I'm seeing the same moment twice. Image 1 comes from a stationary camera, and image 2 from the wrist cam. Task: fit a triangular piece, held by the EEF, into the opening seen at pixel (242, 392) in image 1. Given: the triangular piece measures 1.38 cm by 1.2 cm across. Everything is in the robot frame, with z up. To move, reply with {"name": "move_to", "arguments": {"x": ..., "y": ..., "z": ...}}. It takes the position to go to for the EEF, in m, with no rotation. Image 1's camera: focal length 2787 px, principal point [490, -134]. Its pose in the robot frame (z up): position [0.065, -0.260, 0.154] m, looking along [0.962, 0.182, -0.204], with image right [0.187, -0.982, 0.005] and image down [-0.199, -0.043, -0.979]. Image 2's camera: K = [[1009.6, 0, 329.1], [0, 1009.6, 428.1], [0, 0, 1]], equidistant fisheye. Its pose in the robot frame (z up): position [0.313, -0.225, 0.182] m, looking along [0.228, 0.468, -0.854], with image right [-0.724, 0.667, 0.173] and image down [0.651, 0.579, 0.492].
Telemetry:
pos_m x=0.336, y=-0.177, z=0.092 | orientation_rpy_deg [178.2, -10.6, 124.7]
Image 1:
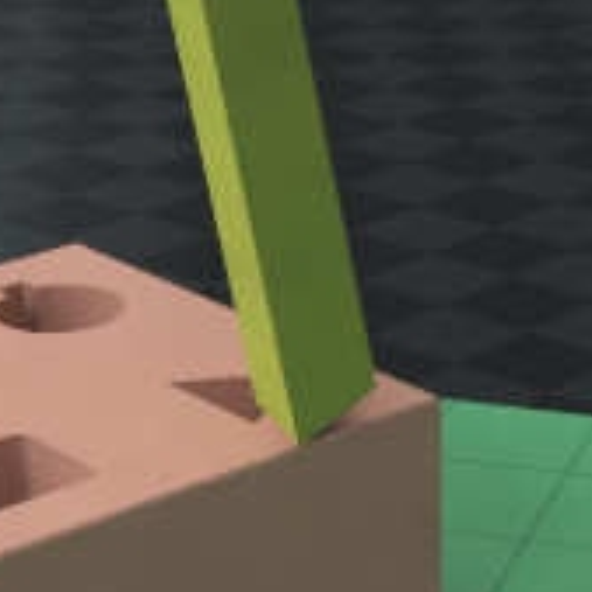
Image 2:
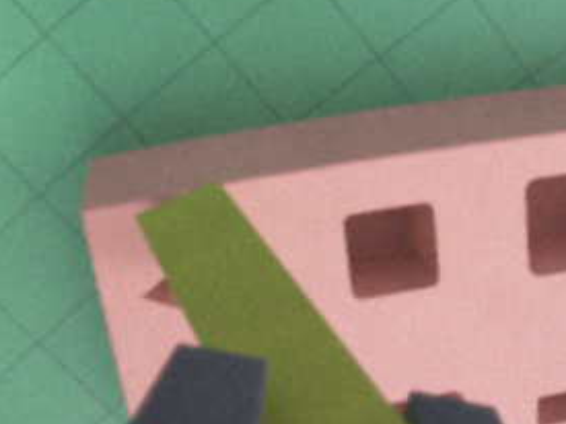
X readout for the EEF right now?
0.336 m
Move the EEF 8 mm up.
{"name": "move_to", "arguments": {"x": 0.336, "y": -0.177, "z": 0.100}}
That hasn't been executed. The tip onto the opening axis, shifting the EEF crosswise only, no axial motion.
{"name": "move_to", "arguments": {"x": 0.343, "y": -0.167, "z": 0.092}}
